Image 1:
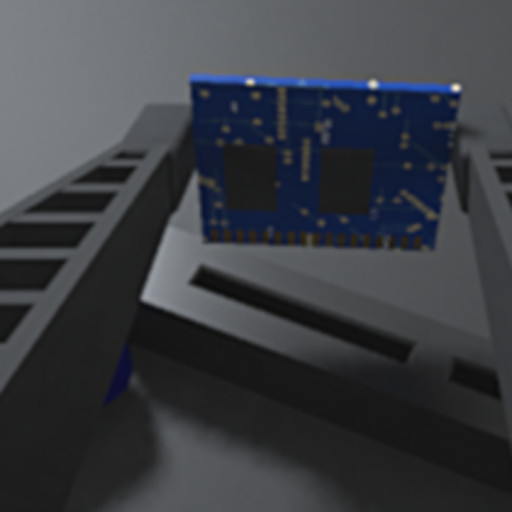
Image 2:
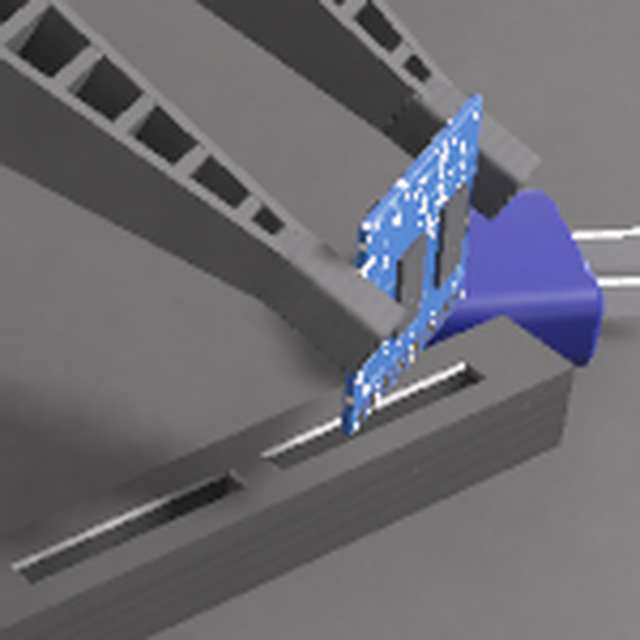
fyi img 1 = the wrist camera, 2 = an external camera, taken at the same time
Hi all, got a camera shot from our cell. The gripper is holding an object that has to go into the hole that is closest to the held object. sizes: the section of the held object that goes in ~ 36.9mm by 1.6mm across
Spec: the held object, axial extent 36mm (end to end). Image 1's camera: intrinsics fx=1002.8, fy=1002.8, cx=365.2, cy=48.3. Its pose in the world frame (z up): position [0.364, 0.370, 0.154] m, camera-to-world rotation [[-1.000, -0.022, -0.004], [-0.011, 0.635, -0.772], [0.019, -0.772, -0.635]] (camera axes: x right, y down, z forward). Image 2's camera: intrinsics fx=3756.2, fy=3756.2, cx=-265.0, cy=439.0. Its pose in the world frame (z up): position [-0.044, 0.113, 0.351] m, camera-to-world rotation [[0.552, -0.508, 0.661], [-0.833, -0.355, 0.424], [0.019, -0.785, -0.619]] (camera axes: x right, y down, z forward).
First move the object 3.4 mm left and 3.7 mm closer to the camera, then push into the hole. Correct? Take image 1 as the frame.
Not yet. Tilt the object's back end 2.0° left and 2.5° farther from the camera, pivoting on its bottom. Roll it 22.5° clockwise, as seen from its back end. Then make that move, and push it straight in.
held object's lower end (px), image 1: (319, 244)
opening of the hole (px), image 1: (300, 312)
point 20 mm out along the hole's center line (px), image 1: (297, 233)
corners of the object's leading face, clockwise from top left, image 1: (203, 235), (433, 244), (434, 252), (202, 243)
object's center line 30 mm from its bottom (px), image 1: (324, 112)
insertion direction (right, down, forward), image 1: [-0.02, 0.77, 0.64]
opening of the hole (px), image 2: (375, 415)
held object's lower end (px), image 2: (402, 366)
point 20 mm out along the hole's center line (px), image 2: (392, 305)
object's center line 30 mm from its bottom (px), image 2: (418, 194)
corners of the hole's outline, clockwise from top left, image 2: (266, 454), (464, 365), (481, 377), (282, 467)
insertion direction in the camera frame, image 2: [-0.02, 0.79, 0.62]
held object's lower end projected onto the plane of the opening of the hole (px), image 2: (390, 436)
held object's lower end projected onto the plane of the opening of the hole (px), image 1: (319, 293)
